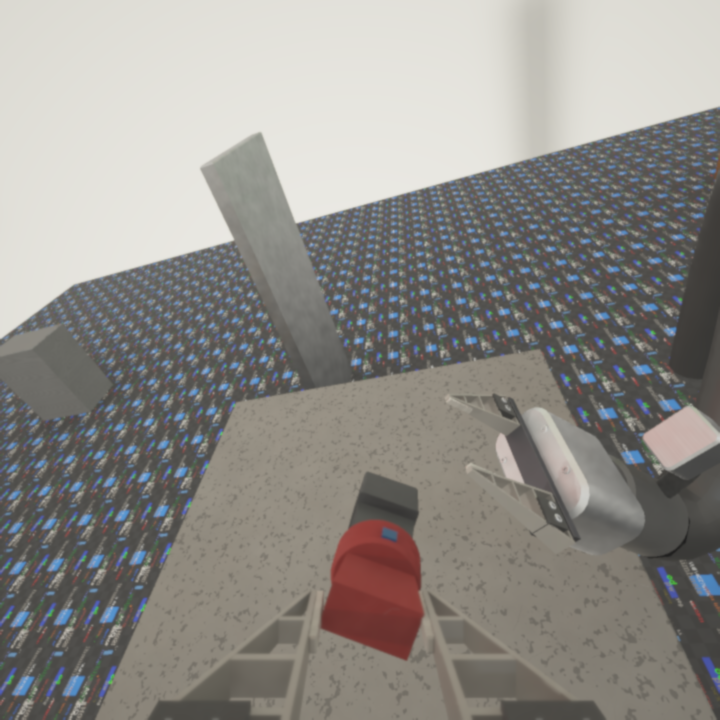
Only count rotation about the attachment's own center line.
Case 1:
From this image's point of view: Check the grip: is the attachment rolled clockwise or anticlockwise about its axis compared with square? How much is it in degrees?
Clockwise, 17°

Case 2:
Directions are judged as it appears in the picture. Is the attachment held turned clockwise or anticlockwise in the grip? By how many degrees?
Clockwise, 17°

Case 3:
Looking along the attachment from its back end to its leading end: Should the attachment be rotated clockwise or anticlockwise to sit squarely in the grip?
Anticlockwise

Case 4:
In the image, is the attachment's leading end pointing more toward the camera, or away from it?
Away
